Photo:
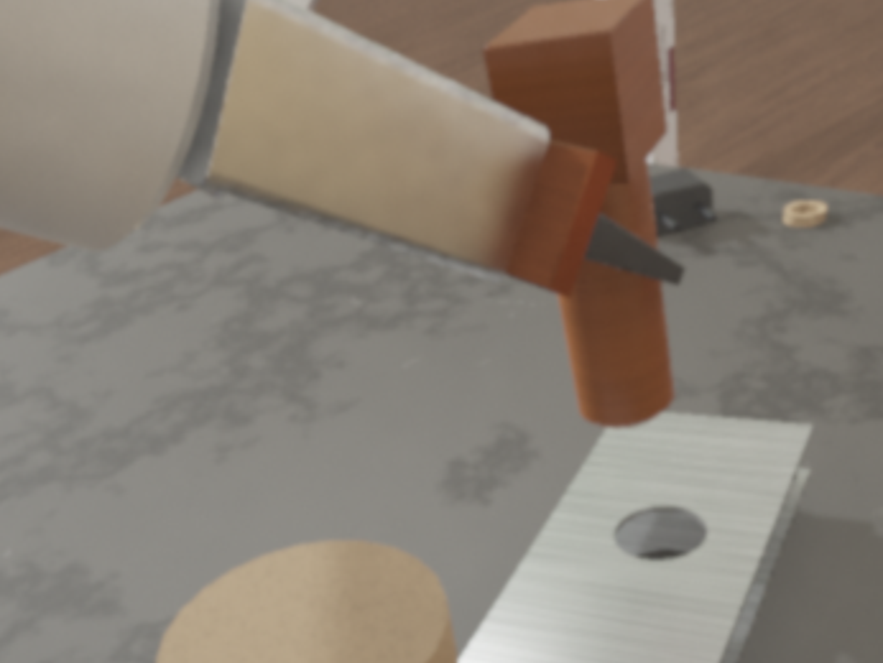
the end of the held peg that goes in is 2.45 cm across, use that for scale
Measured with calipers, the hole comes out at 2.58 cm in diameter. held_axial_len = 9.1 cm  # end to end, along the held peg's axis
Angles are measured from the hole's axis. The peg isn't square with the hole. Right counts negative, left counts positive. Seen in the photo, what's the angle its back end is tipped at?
4°
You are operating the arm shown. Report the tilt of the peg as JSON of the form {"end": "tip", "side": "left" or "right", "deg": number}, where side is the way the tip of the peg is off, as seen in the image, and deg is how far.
{"end": "tip", "side": "right", "deg": 4}
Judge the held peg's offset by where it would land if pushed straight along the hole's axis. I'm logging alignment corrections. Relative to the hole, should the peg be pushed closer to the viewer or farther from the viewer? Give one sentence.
It should be pushed closer to the viewer.
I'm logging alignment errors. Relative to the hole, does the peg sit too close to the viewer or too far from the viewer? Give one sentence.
It sits too far from the viewer.
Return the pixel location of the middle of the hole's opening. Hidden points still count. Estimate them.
(660, 532)
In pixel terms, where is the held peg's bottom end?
(627, 407)
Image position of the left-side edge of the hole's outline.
(613, 535)
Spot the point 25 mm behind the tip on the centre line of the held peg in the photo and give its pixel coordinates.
(613, 317)
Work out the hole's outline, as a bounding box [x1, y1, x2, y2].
[614, 505, 707, 560]
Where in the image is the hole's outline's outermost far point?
(658, 505)
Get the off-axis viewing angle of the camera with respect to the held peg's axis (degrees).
60°
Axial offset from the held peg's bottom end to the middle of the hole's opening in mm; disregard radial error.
39.2 mm
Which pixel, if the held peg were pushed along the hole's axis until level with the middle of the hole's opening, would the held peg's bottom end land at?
(635, 530)
